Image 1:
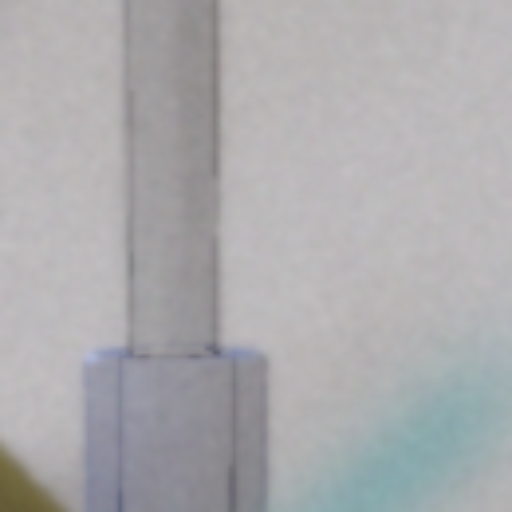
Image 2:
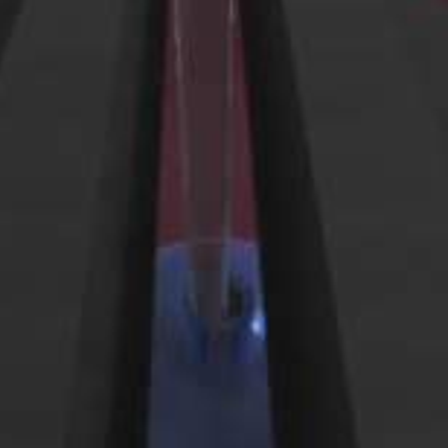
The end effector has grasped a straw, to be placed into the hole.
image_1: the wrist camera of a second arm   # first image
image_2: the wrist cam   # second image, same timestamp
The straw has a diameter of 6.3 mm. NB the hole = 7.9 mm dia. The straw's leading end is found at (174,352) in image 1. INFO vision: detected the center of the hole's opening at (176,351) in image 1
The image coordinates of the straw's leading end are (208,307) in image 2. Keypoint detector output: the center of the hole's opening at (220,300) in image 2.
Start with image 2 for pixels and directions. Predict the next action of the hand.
Move the straw 2.2 mm right and 1.4 mm farther from the camera. Then guide it straight in.
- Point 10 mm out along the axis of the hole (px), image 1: (176,204)
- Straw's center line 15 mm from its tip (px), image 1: (172,126)
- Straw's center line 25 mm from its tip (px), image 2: (207,252)
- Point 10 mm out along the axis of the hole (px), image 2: (221,280)
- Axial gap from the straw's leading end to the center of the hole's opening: 0.2 mm
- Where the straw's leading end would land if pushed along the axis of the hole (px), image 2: (208,307)
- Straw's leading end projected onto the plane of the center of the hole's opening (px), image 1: (174,354)
